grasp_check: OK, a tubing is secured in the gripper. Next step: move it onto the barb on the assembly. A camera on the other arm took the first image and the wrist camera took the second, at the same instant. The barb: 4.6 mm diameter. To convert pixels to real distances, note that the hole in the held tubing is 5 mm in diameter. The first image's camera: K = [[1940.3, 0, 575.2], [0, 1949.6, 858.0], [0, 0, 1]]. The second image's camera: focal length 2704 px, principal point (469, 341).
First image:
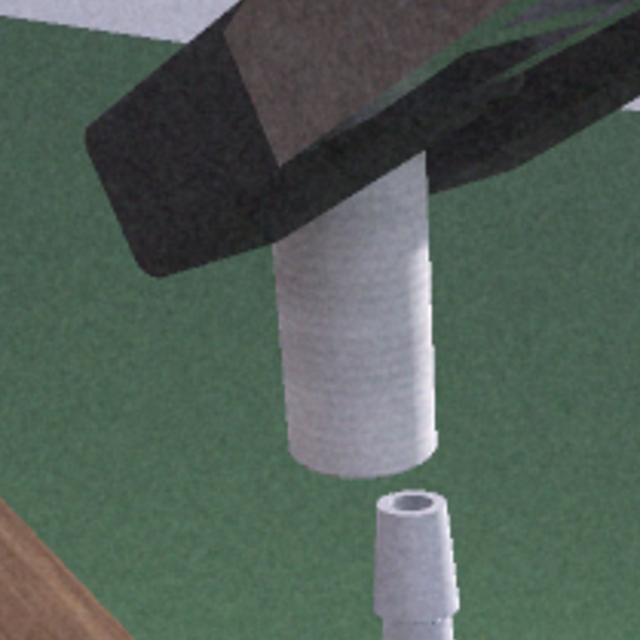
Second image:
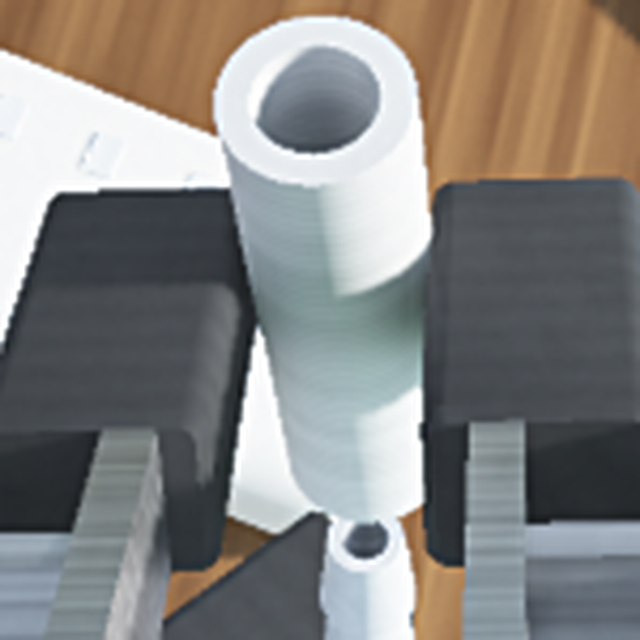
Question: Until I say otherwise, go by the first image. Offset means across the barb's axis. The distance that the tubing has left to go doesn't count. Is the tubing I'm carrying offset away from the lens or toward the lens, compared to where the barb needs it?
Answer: It's offset away from the lens.
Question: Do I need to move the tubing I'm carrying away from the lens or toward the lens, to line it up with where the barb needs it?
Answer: I need to move it toward the lens.
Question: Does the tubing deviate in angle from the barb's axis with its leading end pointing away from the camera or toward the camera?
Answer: Away
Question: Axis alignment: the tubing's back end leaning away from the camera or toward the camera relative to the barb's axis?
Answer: Toward
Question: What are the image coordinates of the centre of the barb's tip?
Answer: (411, 502)
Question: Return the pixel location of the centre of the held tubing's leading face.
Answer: (363, 450)
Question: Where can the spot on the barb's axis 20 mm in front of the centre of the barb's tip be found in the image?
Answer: (393, 93)
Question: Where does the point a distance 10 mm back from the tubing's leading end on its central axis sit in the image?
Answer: (352, 260)
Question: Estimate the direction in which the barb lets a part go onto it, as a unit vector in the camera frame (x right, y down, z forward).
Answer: [0.00, 0.86, 0.51]
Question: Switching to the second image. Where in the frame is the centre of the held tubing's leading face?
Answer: (368, 451)
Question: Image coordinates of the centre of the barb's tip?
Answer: (365, 538)
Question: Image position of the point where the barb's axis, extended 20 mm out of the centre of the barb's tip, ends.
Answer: (359, 308)
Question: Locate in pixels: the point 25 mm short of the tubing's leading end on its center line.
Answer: (325, 166)
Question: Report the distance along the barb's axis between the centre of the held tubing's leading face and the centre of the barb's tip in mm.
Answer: 2 mm
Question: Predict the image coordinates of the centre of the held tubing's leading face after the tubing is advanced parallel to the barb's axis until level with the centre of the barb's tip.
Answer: (368, 472)
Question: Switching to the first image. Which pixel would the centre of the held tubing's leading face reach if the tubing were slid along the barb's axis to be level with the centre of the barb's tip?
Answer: (365, 486)
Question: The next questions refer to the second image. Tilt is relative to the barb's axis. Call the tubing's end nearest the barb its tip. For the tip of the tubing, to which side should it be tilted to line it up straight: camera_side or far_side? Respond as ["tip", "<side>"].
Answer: ["tip", "camera_side"]
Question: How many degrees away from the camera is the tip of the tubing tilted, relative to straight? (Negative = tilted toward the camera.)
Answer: 3°
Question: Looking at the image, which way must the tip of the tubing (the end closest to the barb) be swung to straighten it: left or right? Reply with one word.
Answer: left
